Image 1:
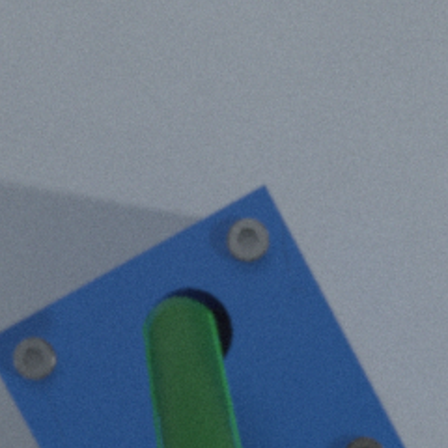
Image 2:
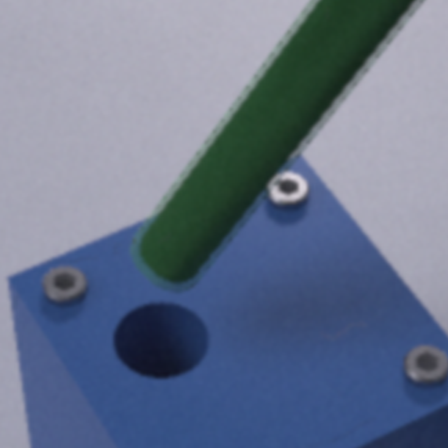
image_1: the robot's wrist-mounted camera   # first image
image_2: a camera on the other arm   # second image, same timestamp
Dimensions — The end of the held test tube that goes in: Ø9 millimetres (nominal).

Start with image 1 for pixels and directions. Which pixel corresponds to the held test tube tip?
(178, 326)
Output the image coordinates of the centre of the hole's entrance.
(188, 332)
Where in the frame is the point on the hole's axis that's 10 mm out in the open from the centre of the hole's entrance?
(182, 328)
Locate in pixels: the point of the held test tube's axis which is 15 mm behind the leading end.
(189, 389)
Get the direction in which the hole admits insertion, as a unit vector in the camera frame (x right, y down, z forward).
[0.04, -0.09, 1.00]
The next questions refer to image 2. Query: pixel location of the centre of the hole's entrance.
(161, 339)
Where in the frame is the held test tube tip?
(161, 265)
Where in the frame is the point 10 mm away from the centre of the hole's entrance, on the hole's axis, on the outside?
(160, 288)
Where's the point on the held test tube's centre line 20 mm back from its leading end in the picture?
(256, 142)
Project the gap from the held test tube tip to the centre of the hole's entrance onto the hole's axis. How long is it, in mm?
14.3 mm
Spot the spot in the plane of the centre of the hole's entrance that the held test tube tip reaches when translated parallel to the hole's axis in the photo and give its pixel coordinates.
(161, 341)
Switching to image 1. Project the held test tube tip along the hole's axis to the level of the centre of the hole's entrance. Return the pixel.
(187, 332)
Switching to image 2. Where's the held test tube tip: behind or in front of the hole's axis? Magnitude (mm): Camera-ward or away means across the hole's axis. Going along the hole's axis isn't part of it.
in front, 0.2 mm
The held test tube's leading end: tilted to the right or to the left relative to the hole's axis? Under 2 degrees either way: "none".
left
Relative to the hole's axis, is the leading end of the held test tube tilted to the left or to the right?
left
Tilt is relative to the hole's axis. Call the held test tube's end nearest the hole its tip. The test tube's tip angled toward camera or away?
toward
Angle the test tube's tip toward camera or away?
away
